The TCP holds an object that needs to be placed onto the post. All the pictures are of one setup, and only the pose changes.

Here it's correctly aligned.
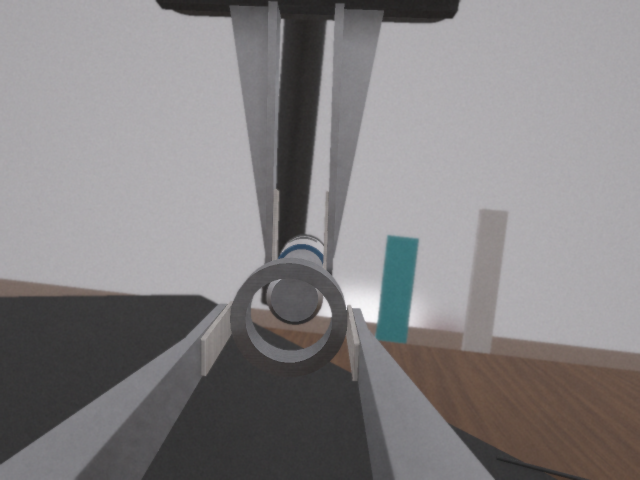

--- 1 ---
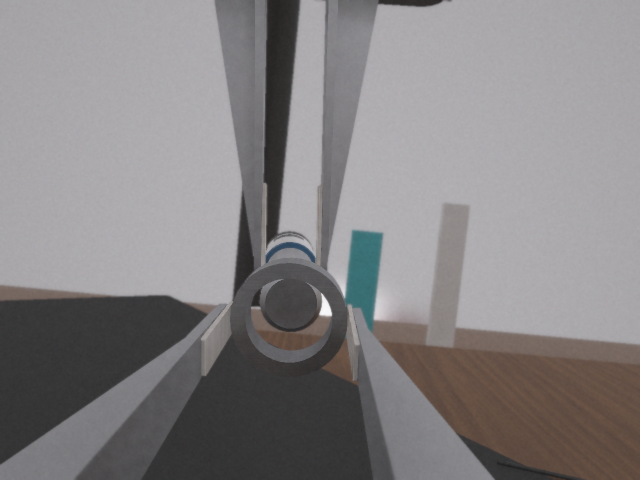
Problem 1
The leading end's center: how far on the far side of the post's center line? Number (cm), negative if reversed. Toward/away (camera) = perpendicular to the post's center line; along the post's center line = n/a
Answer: 0.25

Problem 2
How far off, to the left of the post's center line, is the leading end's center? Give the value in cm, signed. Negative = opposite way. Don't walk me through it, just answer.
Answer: 0.01
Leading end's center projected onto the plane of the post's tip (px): (291, 310)

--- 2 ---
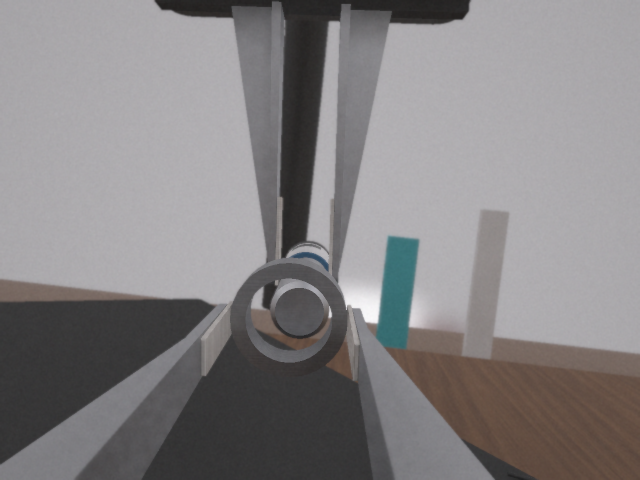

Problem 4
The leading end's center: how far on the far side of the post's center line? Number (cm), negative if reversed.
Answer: -0.24

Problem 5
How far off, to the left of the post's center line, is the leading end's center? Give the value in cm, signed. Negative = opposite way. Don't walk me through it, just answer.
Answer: 0.29
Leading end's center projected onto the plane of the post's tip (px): (293, 304)
